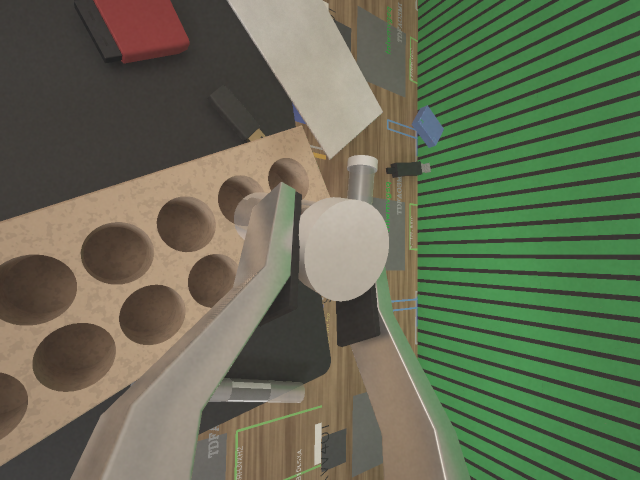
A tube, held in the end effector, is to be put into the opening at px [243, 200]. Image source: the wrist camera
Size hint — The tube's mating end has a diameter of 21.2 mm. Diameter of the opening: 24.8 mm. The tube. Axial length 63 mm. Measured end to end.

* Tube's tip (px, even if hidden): (258, 218)
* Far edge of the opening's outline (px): (265, 194)
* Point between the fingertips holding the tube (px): (320, 223)
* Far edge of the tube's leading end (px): (279, 212)
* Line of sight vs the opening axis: 23°
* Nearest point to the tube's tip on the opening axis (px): (267, 191)
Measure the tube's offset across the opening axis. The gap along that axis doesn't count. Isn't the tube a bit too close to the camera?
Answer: Yes
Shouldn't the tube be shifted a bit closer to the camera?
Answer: No
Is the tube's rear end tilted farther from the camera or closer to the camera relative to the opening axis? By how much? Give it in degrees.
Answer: Closer, 7°
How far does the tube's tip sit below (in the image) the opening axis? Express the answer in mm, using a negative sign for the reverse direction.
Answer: 9.4
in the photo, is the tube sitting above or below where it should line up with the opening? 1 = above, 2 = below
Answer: 2
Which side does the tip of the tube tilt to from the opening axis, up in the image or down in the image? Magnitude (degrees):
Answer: Up, 11°
